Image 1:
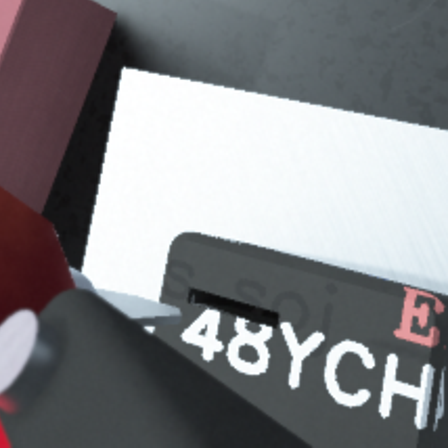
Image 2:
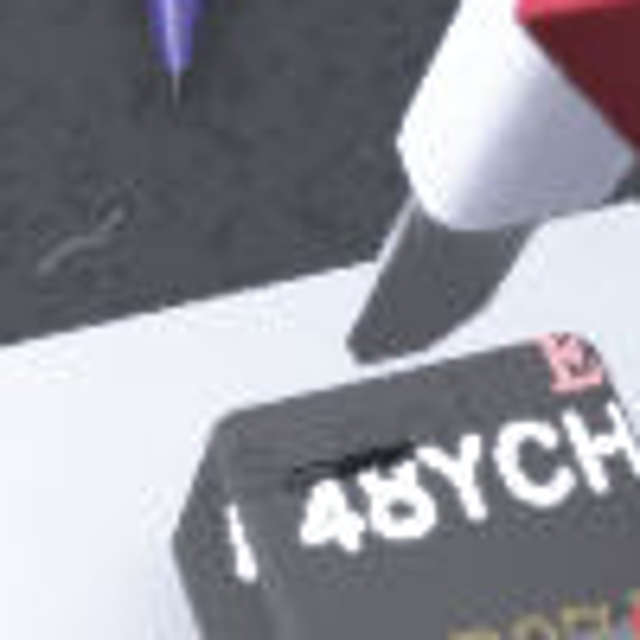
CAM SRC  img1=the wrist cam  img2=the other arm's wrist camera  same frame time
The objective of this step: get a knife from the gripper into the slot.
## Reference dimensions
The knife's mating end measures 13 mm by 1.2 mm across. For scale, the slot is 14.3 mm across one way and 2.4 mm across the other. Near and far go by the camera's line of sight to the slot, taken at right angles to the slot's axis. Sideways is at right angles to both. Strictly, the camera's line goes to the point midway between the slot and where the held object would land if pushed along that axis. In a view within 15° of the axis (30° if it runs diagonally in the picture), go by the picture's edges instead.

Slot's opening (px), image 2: (347, 466)
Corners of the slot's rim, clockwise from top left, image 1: (189, 287), (279, 313), (277, 329), (186, 302)
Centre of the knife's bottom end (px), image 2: (391, 357)
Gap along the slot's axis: 27 mm
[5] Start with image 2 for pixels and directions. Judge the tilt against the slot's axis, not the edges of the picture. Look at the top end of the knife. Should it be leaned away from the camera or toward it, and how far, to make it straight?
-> Away from the camera, 2 degrees
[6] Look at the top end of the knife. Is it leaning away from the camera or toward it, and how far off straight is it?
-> Toward the camera, 2 degrees
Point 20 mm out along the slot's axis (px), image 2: (391, 381)
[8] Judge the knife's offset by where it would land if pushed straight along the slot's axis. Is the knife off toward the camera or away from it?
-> toward
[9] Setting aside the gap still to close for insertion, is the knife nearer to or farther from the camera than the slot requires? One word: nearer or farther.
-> nearer
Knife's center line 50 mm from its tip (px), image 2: (554, 76)
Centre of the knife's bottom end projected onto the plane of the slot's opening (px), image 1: (219, 308)
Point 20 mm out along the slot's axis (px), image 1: (188, 304)
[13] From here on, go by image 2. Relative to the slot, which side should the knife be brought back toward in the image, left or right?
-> Right
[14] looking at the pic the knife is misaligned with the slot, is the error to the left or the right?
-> to the left
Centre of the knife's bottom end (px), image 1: (156, 303)
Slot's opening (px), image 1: (232, 307)
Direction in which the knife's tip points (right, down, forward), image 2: [0.03, 0.37, 0.93]
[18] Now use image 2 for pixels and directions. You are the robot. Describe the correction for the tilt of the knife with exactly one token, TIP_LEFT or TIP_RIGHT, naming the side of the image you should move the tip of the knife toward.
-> TIP_RIGHT
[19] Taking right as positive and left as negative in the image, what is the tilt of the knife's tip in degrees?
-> -2°
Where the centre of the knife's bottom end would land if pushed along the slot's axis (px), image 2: (331, 477)
